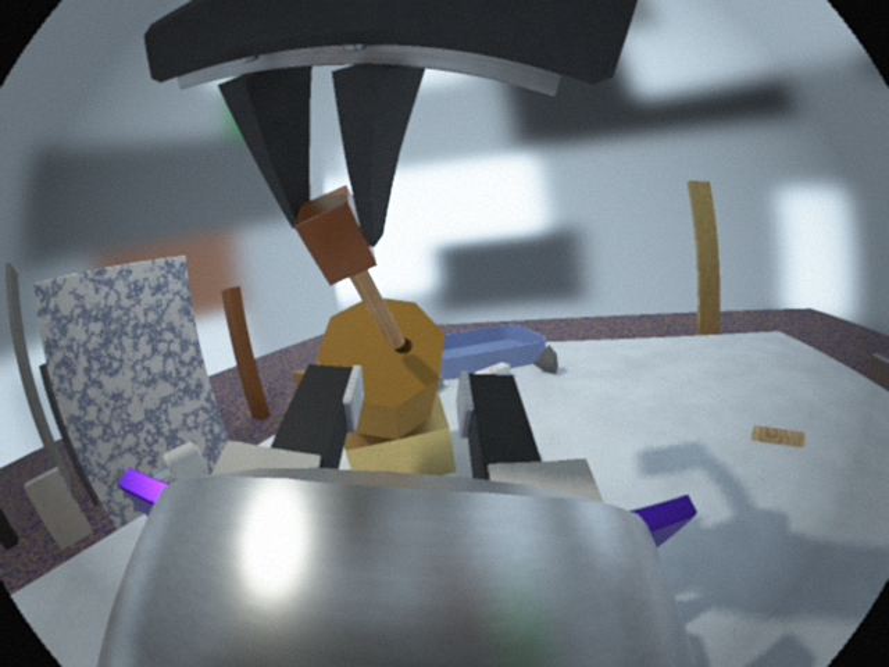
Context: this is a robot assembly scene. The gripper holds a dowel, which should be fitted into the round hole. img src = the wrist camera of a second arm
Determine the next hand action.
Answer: Tilt the dowel's tail end 20 deg right and 7 deg to the near side, pivoting on its tip. Move the dowel 3.4 mm right and 2.6 mm to the far side. Then guide it straight in.
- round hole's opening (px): [403, 345]
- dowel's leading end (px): [396, 342]
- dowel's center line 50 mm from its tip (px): [355, 267]
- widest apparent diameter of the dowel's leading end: 17 px
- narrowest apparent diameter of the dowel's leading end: 12 px
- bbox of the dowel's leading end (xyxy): [388, 335, 404, 349]
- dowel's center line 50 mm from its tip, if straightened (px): [395, 272]
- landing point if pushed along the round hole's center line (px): [396, 349]
